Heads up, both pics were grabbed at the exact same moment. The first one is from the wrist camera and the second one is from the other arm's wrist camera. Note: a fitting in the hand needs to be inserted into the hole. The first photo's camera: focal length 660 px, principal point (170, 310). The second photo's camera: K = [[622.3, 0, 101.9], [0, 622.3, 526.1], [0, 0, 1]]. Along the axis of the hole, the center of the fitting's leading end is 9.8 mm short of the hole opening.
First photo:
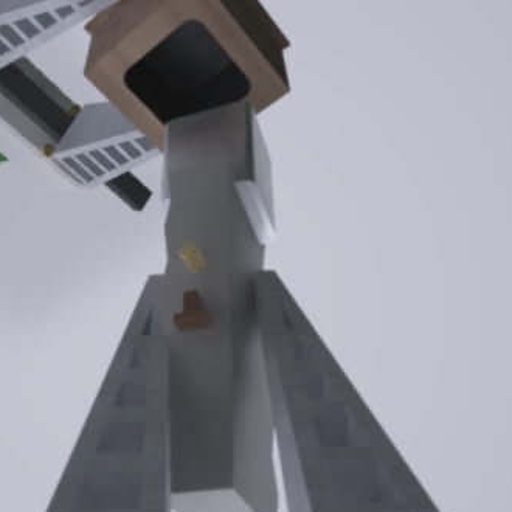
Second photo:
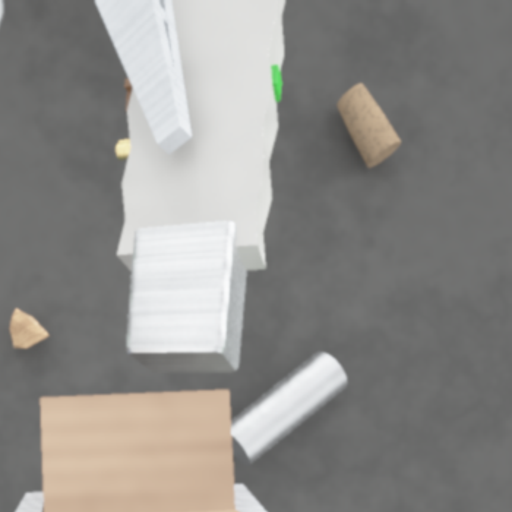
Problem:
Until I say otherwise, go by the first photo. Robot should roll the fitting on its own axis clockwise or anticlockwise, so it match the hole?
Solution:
anticlockwise
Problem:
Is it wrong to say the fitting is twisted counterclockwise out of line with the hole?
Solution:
Yes
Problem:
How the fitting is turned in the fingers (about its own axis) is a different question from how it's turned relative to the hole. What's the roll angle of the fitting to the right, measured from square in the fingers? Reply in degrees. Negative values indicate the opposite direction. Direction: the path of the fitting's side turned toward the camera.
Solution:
-19
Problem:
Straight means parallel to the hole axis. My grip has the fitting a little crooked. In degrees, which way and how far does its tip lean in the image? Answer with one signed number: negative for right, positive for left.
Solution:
-2°
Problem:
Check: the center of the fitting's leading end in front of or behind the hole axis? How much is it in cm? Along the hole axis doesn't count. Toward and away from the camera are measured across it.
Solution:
Behind, 0.80 cm
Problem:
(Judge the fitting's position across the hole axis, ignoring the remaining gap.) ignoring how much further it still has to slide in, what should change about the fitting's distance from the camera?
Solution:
make it closer
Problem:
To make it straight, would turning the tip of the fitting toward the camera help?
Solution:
No
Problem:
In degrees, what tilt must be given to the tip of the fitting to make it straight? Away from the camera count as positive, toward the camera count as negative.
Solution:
+9°
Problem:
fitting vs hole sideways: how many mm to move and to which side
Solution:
6.3 mm, left
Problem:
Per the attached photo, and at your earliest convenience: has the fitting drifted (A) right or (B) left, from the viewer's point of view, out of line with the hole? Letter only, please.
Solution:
A
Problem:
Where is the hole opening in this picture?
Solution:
(187, 83)
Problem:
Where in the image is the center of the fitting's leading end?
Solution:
(219, 141)
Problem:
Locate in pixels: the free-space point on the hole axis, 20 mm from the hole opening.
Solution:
(187, 137)
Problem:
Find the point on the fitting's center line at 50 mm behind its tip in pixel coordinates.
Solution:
(219, 354)
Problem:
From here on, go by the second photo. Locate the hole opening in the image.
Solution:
(131, 416)
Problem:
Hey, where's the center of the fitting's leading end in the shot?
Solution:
(183, 362)
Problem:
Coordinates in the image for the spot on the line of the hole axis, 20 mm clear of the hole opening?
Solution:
(127, 311)
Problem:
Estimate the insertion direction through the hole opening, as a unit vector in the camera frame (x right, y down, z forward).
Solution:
[0.04, 1.00, -0.07]
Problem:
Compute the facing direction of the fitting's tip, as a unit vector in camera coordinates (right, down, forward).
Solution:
[-0.07, 1.00, 0.06]
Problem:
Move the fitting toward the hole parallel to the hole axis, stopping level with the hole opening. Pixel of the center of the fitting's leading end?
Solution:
(186, 414)
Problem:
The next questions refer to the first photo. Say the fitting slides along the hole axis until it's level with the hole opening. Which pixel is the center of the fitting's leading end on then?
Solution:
(217, 116)
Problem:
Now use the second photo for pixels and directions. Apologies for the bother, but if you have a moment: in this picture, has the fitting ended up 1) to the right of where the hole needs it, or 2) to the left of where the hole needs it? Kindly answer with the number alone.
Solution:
1
